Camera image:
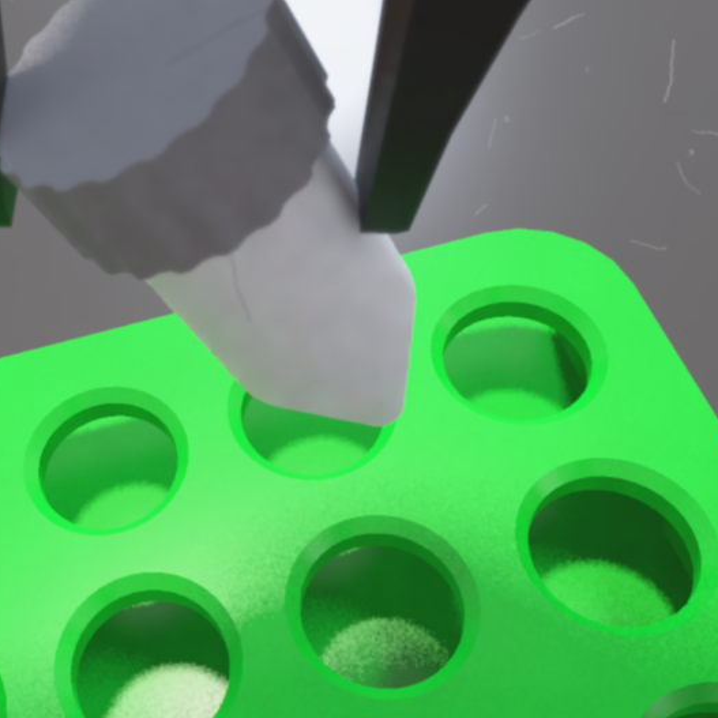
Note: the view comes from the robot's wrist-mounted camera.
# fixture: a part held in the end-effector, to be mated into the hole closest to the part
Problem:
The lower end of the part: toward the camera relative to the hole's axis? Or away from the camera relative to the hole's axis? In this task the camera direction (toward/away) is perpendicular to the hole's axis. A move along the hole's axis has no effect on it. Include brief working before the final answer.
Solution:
Tip at [382, 406], hole at [381, 602]
Gap along the axis ≈ 43.6 mm
Pushed straight in, it lands at [375, 564]
Its miss has a component of 37.7 px away from the camera
Scale that way ≈ 6.63 px/mm
Offset = 37.7 / 6.63 = 5.7 mm
Final answer: away
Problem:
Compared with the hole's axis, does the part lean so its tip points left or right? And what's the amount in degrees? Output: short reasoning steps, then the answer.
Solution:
Tip at [382, 406]
50 mm back along its center line: [160, 108]
If it were straight, that would be at [397, 58]
The difference has a component of 237.3 px left
At about 12.9 px/mm, that's 237.3 / 12.9 = 18.4 mm
Its top leans asin(18.4 / 50) = 22° that way, so its tip points right
Final answer: right, 22 deg
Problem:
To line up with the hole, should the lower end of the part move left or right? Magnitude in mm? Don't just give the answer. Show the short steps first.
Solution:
Tip at [382, 406], hole at [381, 602]
Gap along the axis ≈ 43.6 mm
Pushed straight in, it lands at [375, 564]
Its miss has a component of 7.2 px left
Scale that way ≈ 7.19 px/mm
Offset = 7.2 / 7.19 = 1.0 mm
Final answer: right, 1.0 mm
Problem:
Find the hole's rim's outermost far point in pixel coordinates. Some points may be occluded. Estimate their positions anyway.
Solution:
[384, 527]
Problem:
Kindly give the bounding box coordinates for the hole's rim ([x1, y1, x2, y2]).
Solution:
[299, 527, 465, 683]
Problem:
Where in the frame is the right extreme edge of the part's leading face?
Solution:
[404, 403]
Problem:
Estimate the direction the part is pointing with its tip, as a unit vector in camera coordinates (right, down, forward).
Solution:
[0.51, 0.53, 0.68]
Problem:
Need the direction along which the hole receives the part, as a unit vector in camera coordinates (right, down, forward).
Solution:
[0.16, 0.58, 0.80]
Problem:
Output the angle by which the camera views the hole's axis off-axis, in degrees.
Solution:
21 deg
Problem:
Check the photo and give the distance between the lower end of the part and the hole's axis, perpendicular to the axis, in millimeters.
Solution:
5.8 mm
